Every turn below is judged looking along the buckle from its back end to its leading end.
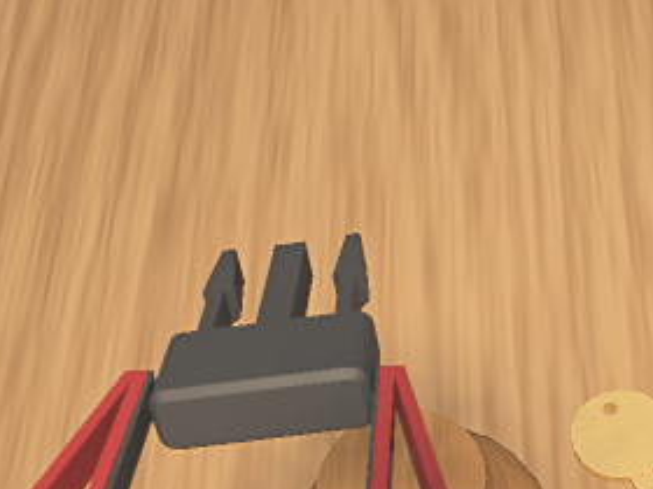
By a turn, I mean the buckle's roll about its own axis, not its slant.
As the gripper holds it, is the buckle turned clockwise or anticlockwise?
anticlockwise

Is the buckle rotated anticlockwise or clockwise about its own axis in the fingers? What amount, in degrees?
anticlockwise, 7°
